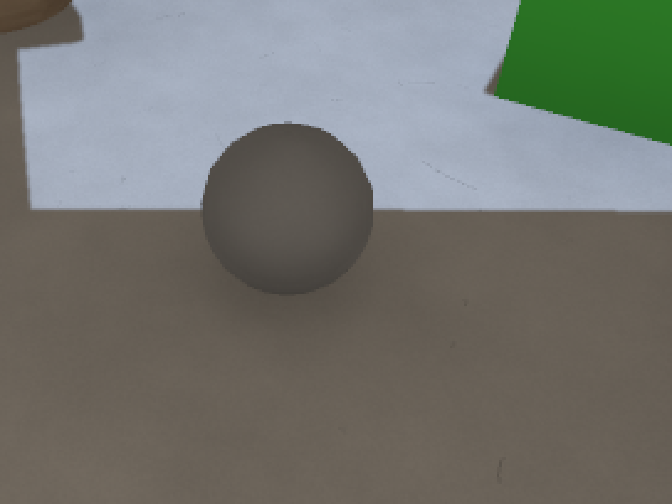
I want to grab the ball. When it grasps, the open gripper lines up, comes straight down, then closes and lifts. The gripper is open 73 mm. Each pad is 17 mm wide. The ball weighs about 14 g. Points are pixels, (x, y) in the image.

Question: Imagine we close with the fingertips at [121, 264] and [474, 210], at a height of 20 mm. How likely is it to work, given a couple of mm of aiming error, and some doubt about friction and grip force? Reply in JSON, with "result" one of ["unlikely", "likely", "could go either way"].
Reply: {"result": "likely"}
